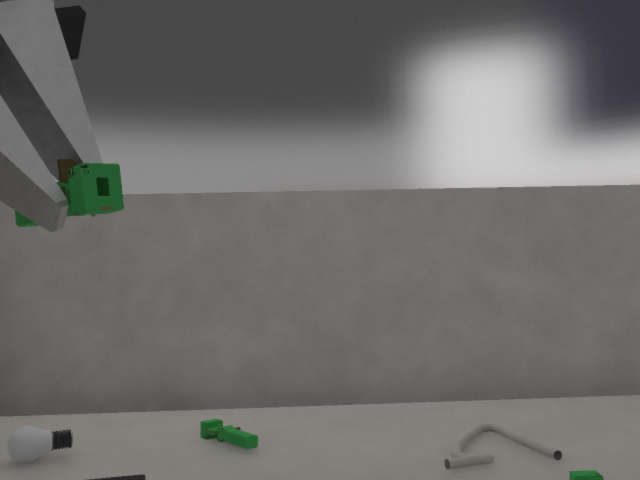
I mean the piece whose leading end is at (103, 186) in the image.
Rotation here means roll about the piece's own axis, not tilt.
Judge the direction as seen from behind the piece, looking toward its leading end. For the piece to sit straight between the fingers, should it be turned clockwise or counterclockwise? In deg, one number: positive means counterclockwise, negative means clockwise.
-18
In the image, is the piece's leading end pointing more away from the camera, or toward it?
toward
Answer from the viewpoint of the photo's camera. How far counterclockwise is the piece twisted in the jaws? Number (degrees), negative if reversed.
-18
